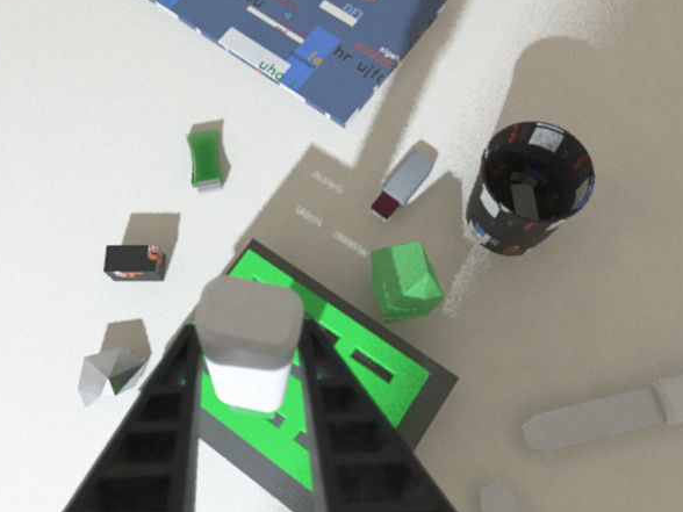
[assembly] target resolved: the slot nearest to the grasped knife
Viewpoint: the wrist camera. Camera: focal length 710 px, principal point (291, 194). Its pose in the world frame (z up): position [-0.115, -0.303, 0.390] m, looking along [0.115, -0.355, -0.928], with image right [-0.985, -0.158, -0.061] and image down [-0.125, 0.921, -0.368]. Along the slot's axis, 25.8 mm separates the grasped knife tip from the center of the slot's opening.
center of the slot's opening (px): (262, 408)
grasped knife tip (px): (252, 414)
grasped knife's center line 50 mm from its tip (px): (251, 395)
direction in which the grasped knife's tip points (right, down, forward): [-0.05, 0.41, 0.91]
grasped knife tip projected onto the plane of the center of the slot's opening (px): (259, 419)
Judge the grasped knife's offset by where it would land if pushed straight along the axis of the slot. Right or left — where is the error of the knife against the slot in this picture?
Left
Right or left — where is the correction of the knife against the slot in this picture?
Right
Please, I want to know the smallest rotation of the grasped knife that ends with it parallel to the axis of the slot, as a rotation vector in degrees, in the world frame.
[-4, 6, 0]
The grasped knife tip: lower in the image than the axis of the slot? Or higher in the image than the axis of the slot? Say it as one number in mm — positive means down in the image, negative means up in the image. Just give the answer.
4.7
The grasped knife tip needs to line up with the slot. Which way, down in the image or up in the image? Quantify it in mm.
up, 4.7 mm
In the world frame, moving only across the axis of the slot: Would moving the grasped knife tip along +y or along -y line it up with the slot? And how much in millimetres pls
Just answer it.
-y, 4.9 mm
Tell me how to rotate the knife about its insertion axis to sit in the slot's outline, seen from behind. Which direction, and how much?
Clockwise, 24.4 degrees
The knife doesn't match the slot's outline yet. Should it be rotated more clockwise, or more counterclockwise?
It should be rotated more clockwise.
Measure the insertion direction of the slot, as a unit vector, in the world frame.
[0.00, 0.00, -1.00]
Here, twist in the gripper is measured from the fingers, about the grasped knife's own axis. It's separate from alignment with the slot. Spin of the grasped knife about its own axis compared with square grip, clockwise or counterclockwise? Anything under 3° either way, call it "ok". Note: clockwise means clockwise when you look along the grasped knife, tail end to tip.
clockwise
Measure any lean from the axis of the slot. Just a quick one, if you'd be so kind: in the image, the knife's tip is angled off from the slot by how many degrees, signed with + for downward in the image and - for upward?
+2.8°
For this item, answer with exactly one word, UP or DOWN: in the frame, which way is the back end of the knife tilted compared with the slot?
UP
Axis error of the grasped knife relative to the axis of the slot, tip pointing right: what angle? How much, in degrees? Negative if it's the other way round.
-6.2
